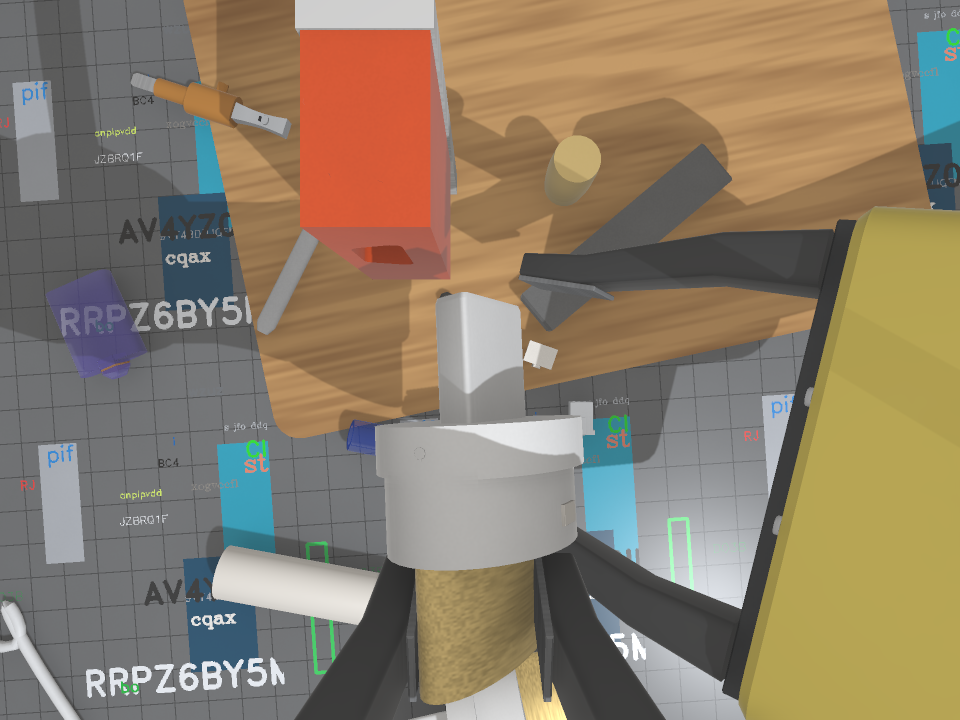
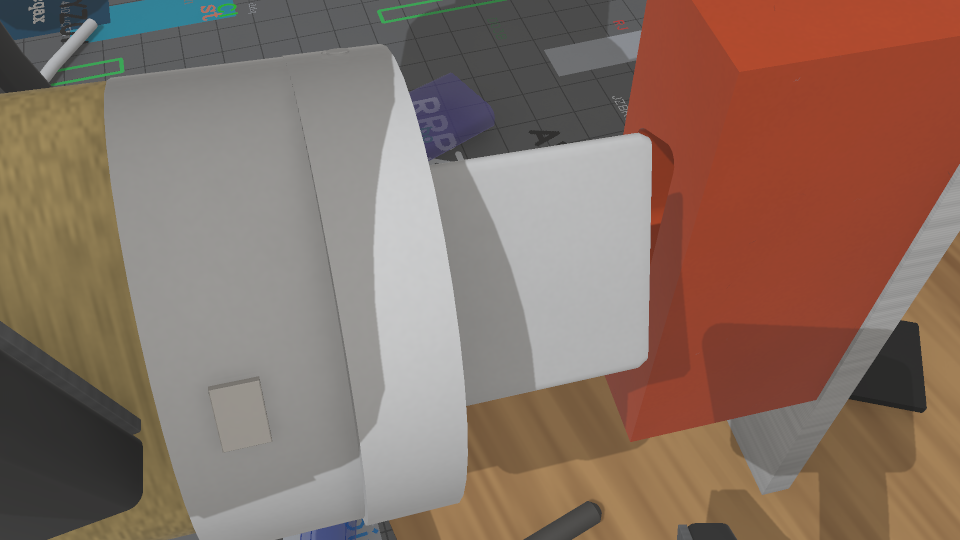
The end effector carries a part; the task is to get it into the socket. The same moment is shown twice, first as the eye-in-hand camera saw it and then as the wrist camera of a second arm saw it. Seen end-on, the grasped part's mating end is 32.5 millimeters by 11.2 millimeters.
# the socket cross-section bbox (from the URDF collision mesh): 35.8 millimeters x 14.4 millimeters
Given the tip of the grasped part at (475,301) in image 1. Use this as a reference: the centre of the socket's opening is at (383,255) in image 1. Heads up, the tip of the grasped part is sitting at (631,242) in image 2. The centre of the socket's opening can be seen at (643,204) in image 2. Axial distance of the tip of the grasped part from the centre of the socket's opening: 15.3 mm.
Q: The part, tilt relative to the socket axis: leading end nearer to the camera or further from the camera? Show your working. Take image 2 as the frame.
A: Leading end at (631,242)
50 mm back along its center line: (244,314)
If it were straight, that would be at (247,315)
The difference has a component of 4.2 px nearer to the camera
At about 1.04 px/mm, that's 4.2 / 1.04 = 4.0 mm
Its back end leans asin(4.0 / 50) = 5° that way, so its leading end points further from the camera
Answer: further

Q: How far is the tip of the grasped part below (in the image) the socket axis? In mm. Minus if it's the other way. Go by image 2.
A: 5.2

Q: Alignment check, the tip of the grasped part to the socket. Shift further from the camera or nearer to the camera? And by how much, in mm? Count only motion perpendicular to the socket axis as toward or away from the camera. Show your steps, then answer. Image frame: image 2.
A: Image 2: leading end at (631,242), socket at (643,204)
Image 1: leading end at (475,301), socket at (383,255)
Let g be the gap along the axis, d the offset away from image 2's camera, and s the offset downward in image 2
s ≈ 5.2 mm
In image 2 it looks 2.3 mm out along the axis: 0.94 g + 0.34 d - 0.01 s = 2.3
In image 1 it looks 22.7 mm across the axis (right is positive): -0.51 d + 0.86 s = 22.7
Solving: g = 15.4 mm, d = -35.7 mm
Answer: further, 35.7 mm

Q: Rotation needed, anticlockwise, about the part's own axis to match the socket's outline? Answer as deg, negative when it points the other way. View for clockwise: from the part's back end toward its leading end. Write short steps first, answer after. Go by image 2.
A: Across its leading end, its midline runs from (630,342) to (632,129)
Matched to the socket, that would run from (610,311) to (657,157)
So it's rolled about 26° anticlockwise
Answer: -26
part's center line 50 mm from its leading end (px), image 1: (484,504)
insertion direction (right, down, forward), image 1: [0.00, -1.00, 0.00]
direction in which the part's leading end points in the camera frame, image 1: [-0.05, -1.00, 0.06]
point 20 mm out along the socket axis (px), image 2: (532,224)
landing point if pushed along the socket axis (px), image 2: (739,221)
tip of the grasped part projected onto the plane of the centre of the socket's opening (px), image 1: (475,240)

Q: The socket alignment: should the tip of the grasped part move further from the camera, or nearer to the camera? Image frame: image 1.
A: further
